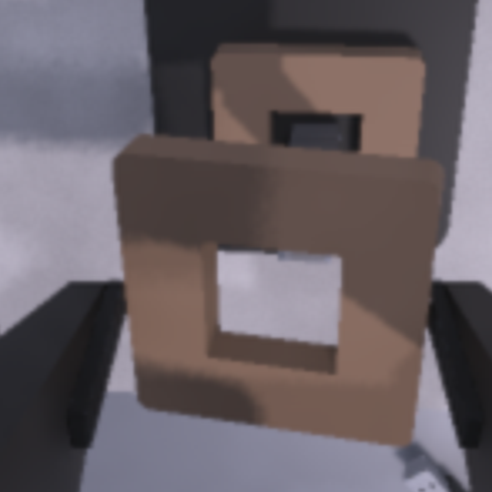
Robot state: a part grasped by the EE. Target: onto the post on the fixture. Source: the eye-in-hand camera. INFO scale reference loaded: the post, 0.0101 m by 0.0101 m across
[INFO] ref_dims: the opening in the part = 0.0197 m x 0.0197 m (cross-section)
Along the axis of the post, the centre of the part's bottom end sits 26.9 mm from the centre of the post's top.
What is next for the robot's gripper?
Swing the part's tail end 8° right, pivoting on its leading end. Shift the part 7.0 mm farther from the camera. Then slide it straight on.

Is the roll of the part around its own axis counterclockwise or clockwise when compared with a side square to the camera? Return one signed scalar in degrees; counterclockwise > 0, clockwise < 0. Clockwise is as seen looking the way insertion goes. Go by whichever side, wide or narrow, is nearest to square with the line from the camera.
19

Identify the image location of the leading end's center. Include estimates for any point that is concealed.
[281, 284]

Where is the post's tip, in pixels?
[304, 241]

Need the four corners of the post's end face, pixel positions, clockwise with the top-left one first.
[284, 222], [325, 224], [324, 260], [283, 258]

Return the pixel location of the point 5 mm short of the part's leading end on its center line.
[274, 301]

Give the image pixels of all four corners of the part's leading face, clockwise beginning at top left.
[129, 132], [446, 159], [415, 418], [153, 380]

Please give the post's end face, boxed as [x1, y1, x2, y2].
[283, 222, 325, 260]

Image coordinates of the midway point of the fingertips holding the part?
[275, 294]

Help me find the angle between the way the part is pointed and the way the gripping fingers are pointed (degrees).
13

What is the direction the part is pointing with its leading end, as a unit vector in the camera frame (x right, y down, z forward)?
[0.22, -0.53, 0.82]

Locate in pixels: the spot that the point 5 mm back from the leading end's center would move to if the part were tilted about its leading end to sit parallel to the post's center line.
[278, 302]

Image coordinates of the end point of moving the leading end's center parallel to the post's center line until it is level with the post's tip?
[293, 204]

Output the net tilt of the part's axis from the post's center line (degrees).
8
